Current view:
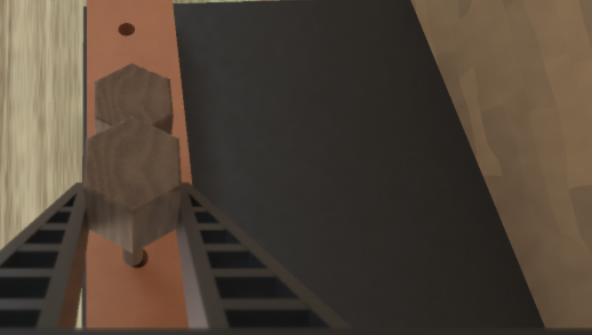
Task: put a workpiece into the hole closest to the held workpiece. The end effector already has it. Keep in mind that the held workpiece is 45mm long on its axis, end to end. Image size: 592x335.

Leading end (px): (132, 256)
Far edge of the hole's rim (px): (137, 247)
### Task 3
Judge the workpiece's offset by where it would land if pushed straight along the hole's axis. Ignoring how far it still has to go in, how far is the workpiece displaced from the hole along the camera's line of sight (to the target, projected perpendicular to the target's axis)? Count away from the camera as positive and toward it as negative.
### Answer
-1.0 mm
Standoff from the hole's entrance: 3.2 mm
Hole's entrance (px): (137, 257)
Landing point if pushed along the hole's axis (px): (132, 261)
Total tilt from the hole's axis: 0.0 degrees
